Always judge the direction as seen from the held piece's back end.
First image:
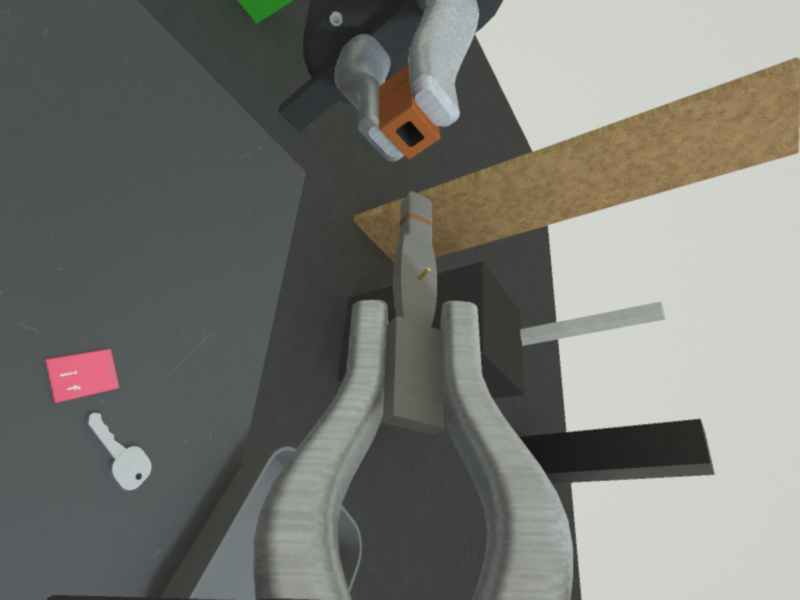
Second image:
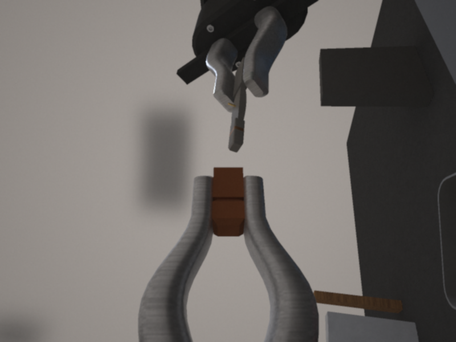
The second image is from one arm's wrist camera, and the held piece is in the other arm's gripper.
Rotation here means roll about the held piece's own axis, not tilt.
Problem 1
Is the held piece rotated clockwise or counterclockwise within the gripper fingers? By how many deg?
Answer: 31 degrees clockwise

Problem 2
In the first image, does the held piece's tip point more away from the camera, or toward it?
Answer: away

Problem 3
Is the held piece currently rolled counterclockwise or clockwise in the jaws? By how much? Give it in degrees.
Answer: 31 degrees clockwise
